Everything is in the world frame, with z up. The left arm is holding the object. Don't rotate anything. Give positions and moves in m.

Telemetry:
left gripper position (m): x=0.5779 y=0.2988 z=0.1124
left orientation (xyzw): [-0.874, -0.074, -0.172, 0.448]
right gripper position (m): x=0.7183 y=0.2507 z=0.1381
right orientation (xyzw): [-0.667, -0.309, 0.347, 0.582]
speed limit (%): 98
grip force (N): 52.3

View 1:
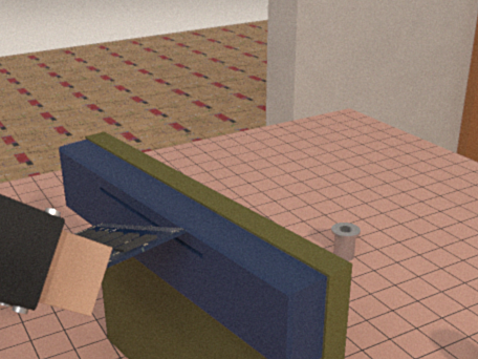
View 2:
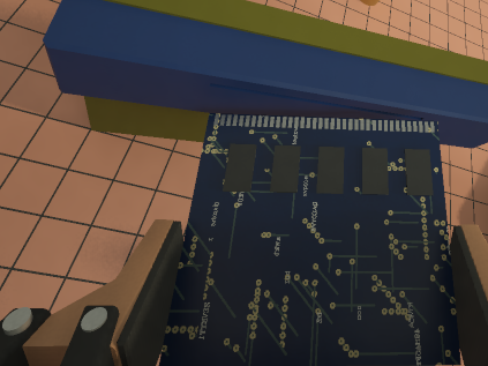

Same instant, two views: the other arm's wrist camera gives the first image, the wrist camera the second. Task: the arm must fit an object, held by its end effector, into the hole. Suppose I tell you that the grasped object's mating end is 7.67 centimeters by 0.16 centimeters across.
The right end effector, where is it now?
x=0.7183 y=0.2507 z=0.1381

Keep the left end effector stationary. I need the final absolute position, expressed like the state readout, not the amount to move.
x=0.5779 y=0.2988 z=0.1124
